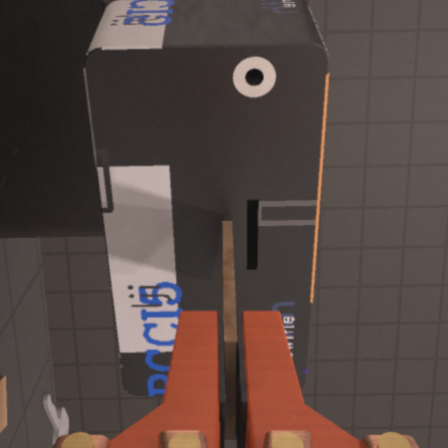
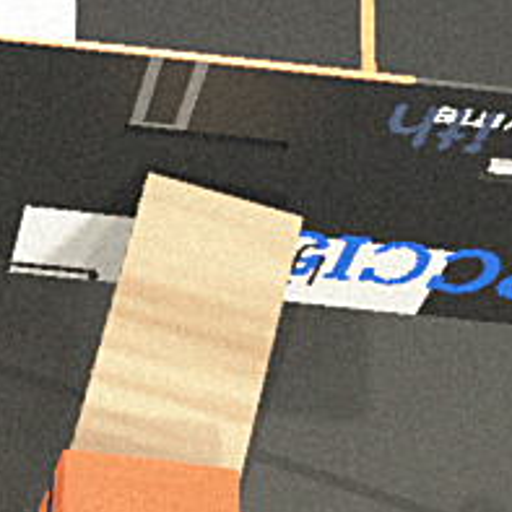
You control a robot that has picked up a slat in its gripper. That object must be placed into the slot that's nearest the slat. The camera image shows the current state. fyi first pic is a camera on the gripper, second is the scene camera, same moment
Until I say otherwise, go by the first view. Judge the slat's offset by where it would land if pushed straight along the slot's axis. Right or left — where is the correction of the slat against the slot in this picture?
Right
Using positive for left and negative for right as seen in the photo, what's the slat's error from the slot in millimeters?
+6.8 mm
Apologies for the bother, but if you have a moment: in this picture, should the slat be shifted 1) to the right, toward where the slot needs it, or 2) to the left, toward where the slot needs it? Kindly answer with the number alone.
1
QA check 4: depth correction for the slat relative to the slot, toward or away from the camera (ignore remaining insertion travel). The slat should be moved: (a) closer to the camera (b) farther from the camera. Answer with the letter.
a
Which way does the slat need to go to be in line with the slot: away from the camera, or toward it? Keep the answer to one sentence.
It needs to go toward the camera.
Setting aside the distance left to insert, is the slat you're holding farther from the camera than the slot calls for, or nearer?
Farther
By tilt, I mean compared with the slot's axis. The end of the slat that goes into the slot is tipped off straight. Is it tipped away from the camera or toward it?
away
